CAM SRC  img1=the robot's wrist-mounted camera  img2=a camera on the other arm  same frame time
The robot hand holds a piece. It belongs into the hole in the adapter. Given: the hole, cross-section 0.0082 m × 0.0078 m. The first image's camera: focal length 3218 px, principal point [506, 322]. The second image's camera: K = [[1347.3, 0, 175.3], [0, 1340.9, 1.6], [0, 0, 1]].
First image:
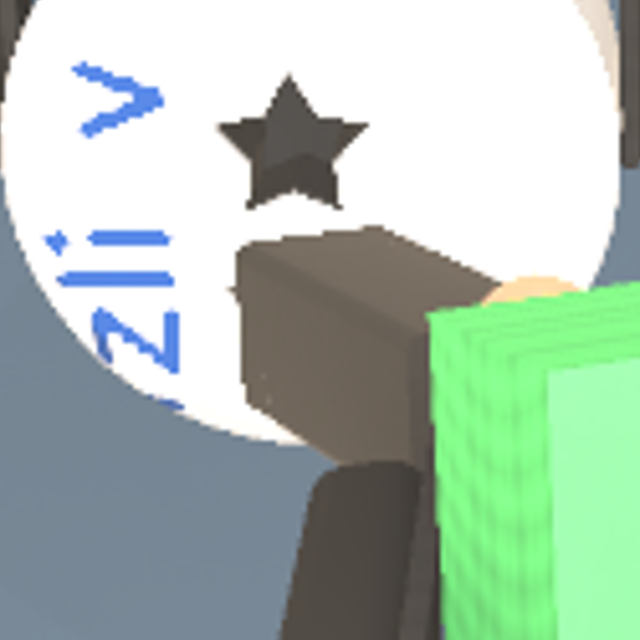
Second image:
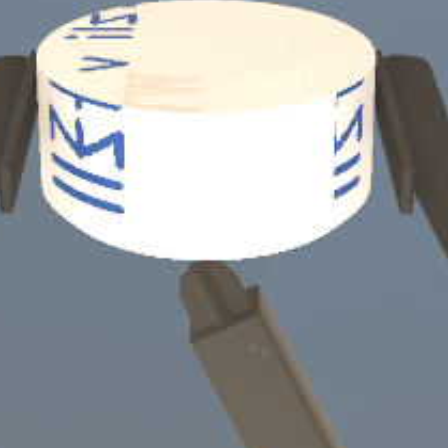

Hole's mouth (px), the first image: [291, 149]
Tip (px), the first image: [275, 293]
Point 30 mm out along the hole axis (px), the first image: [229, 341]
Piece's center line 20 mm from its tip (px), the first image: [414, 370]
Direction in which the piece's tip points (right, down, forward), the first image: [-0.41, -0.20, 0.89]
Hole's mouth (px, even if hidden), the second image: [198, 195]
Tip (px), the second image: [199, 265]
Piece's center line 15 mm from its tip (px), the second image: [256, 374]
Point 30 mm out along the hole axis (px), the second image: [199, 427]
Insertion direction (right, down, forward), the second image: [-0.01, -0.95, -0.30]
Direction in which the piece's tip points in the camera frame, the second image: [-0.45, -0.88, -0.13]
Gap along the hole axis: 11 mm
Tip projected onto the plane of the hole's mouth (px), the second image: [199, 177]
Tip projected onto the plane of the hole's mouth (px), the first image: [295, 224]
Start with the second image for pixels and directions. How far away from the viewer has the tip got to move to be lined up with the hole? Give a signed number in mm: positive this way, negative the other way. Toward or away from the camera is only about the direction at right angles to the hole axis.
-5
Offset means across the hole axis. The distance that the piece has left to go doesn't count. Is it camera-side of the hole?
No.
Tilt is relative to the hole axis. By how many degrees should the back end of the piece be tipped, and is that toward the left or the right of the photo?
26.5°, toward the left.
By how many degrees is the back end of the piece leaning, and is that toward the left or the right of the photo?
26.5°, toward the right.
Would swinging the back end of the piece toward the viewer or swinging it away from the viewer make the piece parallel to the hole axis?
Away
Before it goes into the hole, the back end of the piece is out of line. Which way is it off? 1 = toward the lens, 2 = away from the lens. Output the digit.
1
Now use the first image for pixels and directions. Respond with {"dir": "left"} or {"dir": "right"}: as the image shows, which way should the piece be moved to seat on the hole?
{"dir": "left"}
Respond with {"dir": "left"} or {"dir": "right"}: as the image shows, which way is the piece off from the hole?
{"dir": "right"}
